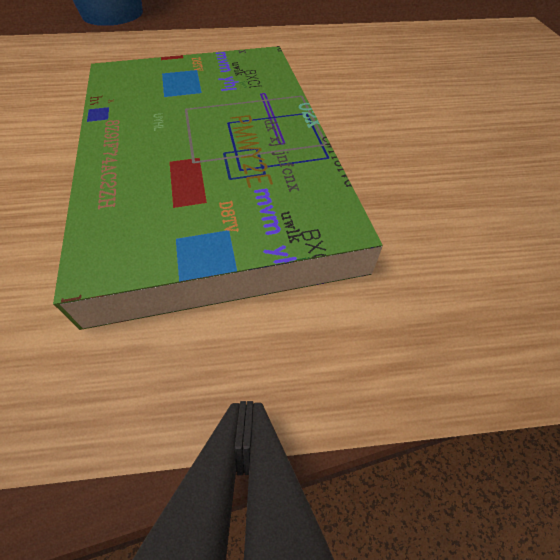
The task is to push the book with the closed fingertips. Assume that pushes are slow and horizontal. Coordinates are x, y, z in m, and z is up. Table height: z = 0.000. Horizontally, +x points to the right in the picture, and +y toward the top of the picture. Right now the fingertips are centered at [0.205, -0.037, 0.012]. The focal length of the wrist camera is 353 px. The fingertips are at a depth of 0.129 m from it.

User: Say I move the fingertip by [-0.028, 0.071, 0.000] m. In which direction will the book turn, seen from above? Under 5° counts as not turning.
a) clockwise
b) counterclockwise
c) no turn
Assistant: c

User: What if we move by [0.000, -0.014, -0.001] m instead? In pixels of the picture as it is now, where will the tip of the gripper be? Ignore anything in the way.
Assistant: [245, 455]

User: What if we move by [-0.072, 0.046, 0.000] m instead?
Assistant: [88, 303]
